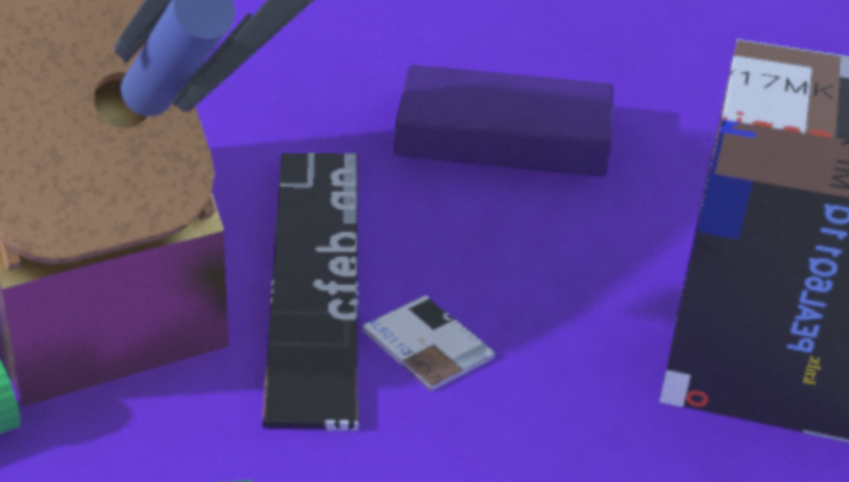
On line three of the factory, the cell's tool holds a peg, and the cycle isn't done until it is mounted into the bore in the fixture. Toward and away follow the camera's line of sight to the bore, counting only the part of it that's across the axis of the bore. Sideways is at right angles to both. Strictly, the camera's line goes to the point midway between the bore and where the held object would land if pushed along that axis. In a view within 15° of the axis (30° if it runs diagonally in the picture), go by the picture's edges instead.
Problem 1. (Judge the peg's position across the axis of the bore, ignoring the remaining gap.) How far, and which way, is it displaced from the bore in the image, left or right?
5 mm right
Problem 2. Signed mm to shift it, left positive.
5 mm
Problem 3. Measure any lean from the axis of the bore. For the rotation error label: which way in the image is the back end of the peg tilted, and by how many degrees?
Right, 3°
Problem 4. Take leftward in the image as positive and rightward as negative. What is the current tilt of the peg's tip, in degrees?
3°
